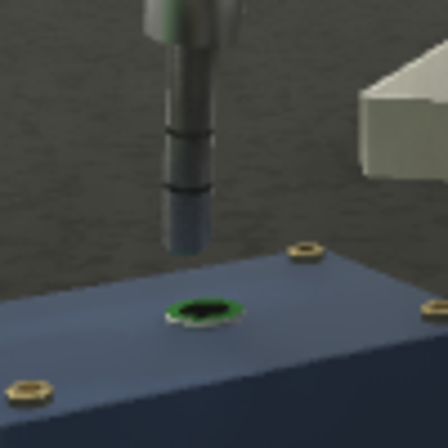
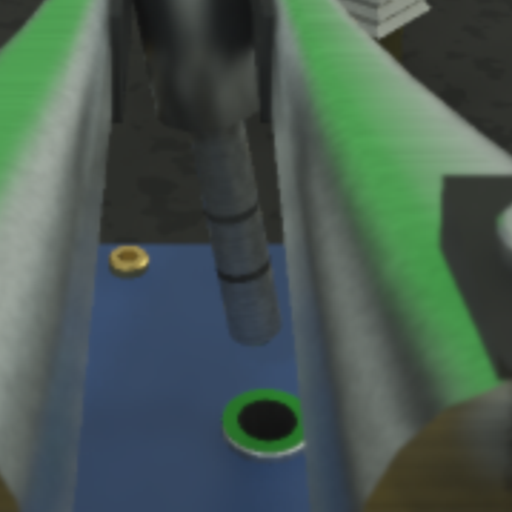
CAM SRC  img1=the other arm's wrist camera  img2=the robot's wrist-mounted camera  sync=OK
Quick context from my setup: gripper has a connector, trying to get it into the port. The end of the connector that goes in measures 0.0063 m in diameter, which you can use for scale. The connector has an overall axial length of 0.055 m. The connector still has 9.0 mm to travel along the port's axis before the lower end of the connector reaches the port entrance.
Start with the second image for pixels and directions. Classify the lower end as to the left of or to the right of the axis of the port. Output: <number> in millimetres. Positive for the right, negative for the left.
-1
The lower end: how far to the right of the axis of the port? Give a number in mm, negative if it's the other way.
-1
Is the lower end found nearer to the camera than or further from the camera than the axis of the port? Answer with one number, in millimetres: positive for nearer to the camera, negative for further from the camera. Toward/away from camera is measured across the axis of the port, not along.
-3
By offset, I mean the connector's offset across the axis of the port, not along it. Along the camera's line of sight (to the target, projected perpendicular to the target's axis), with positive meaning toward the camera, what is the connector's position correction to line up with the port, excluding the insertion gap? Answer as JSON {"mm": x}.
{"mm": 3}
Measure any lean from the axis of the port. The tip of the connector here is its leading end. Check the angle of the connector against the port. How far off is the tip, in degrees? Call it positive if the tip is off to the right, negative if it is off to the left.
+10.3°
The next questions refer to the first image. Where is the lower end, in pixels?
(184, 249)
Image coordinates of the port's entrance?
(204, 309)
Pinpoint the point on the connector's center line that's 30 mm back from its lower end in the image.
(194, 31)
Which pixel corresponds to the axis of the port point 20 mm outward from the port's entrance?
(199, 162)
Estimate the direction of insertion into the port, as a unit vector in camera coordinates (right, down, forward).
[0.03, 0.99, 0.10]
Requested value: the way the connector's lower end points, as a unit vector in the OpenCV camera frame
[-0.05, 0.96, 0.26]
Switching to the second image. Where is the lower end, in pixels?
(256, 334)
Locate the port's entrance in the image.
(267, 420)
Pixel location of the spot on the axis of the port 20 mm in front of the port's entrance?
(269, 265)
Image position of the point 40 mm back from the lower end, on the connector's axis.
(195, 20)
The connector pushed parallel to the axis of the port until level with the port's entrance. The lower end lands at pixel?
(256, 401)
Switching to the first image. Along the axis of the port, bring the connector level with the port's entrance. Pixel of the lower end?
(187, 315)
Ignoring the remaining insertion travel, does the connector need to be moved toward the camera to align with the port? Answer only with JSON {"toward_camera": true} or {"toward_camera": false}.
{"toward_camera": false}
